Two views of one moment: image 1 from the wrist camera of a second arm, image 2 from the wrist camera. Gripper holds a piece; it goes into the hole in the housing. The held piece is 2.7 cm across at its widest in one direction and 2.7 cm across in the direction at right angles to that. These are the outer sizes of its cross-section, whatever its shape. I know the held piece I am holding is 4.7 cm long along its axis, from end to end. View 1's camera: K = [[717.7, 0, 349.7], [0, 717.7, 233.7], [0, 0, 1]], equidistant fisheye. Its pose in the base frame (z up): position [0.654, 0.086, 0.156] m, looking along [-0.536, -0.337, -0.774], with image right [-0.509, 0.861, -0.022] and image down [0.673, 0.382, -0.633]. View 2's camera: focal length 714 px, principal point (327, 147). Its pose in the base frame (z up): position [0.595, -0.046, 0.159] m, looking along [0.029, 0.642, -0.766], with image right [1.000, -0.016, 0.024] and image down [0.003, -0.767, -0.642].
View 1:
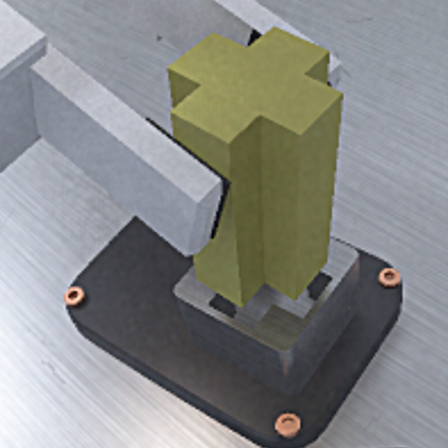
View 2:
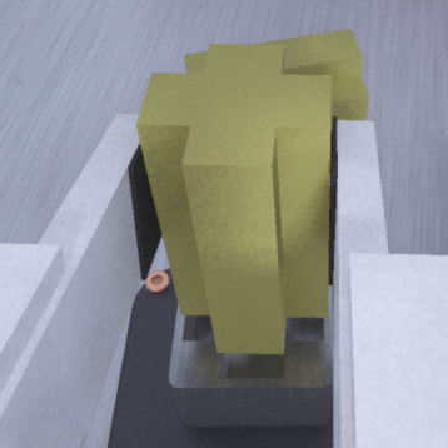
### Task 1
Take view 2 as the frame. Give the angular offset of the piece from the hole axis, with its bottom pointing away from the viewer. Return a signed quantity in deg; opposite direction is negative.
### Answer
-6

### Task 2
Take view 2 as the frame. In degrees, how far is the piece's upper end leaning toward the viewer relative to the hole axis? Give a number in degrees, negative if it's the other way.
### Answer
-6
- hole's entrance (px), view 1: (266, 271)
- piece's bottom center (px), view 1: (258, 249)
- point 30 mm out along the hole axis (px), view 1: (248, 177)
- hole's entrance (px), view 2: (255, 311)
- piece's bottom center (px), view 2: (257, 289)
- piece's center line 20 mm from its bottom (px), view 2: (250, 221)
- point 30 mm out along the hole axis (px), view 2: (245, 227)
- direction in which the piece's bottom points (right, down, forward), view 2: [-0.01, 0.72, 0.69]
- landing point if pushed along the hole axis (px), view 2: (259, 311)
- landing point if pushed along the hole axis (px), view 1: (263, 274)

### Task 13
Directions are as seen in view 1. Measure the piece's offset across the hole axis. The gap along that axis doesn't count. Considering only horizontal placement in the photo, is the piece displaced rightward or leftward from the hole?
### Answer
It's displaced leftward.

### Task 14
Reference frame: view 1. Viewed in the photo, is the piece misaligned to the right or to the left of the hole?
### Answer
Left
